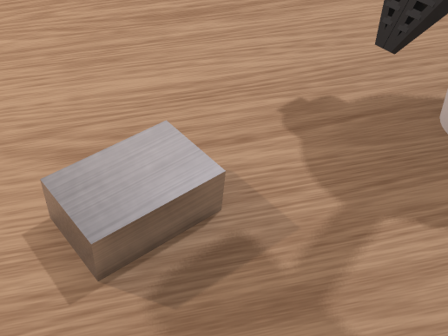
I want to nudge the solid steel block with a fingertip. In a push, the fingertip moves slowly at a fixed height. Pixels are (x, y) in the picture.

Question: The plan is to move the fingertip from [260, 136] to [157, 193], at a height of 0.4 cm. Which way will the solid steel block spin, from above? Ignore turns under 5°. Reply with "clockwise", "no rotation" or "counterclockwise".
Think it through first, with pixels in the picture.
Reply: In the picture, it goes mostly left.
The center of mass is at [134, 195]. Projected to the push's height, it's at [135, 207].
The push's line passes through the center of mass.
Pushing left, through the center of mass, slides it with almost no turn.
Answer: no rotation
